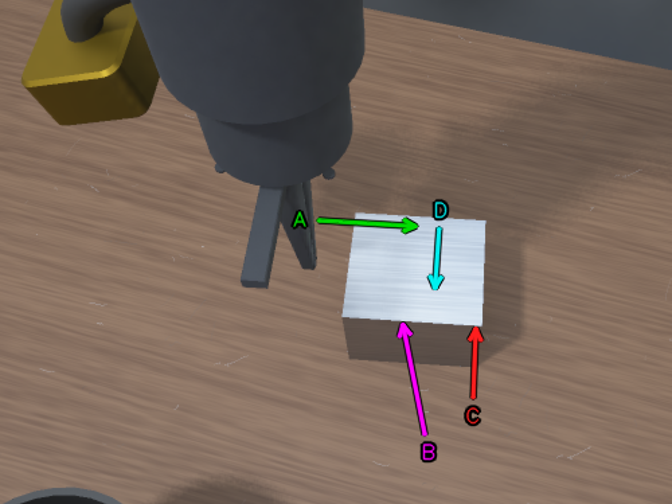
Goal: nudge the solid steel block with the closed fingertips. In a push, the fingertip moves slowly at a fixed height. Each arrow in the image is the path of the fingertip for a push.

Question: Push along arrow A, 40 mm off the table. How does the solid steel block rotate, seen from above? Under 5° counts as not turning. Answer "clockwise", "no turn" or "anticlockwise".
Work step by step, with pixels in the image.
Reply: The push goes from (319, 220) to (415, 226).
In the image, it goes mostly right.
The center of mass is at (416, 291). Projected to the push's height, it's at (416, 275).
The push's line passes above the center of mass.
Pushing right, above the center of mass, turns it clockwise.
Answer: clockwise
